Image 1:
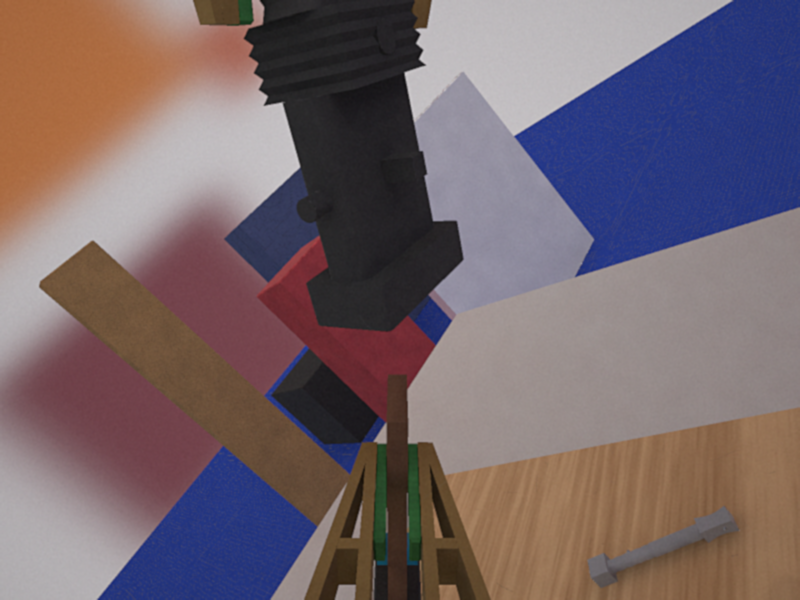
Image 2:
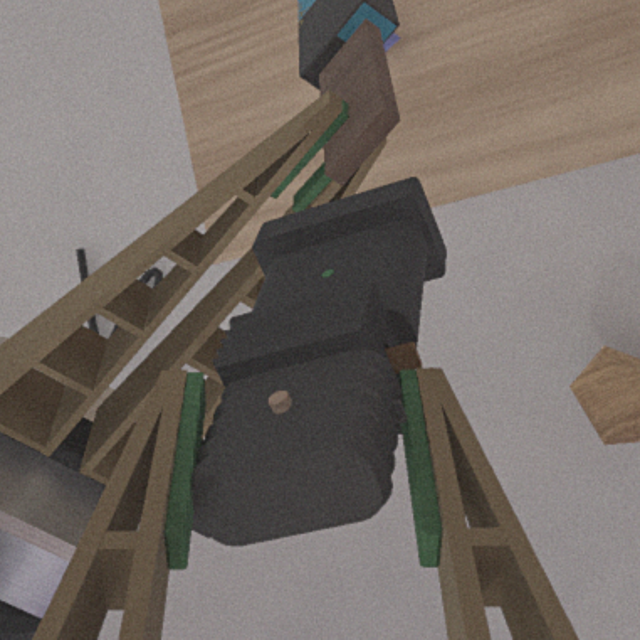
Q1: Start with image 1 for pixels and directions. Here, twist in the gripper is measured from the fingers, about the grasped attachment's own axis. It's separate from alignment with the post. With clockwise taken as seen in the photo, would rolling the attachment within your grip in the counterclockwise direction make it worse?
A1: Yes
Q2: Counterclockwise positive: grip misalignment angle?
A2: +21.9°
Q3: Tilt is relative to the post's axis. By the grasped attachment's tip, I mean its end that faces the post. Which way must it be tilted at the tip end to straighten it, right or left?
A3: left
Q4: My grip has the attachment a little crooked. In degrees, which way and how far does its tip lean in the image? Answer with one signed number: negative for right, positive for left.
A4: -12.0°
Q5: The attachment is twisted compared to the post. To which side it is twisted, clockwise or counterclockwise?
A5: Clockwise
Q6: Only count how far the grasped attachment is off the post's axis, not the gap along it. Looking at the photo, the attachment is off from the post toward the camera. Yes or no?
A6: Yes
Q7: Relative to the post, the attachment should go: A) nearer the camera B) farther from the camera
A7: B
